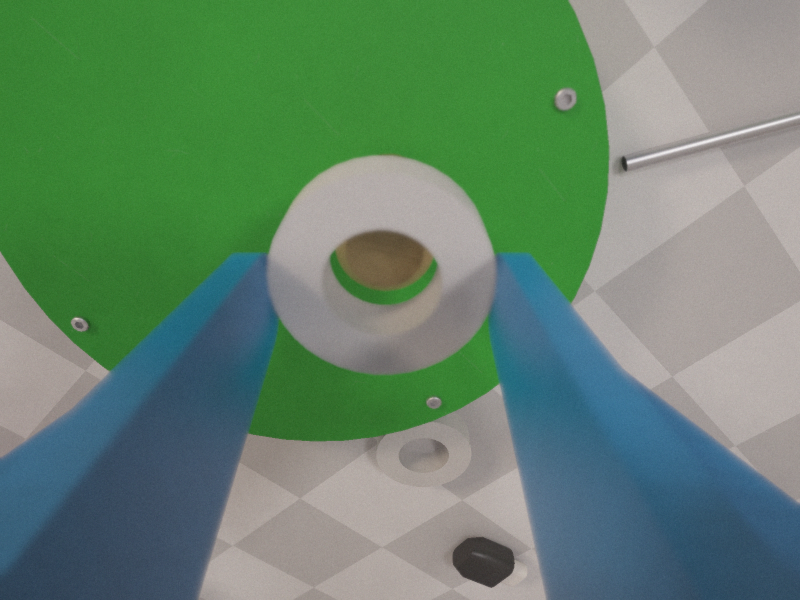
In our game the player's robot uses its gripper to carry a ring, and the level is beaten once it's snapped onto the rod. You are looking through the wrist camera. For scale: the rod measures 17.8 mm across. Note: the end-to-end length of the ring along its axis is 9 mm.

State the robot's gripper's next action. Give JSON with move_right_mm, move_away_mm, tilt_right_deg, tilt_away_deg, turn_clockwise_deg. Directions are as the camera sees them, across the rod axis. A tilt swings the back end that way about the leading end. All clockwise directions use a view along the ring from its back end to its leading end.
{"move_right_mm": 0.0, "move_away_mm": 0.2, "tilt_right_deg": 0, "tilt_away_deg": 1, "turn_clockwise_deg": 0}
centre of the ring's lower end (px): (383, 258)
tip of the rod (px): (384, 252)
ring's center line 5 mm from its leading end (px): (382, 272)
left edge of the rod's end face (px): (345, 249)
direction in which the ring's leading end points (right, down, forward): [0.00, -0.51, 0.86]
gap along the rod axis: 2.8 mm
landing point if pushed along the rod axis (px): (384, 251)
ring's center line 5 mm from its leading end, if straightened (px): (382, 272)
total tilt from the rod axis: 1°
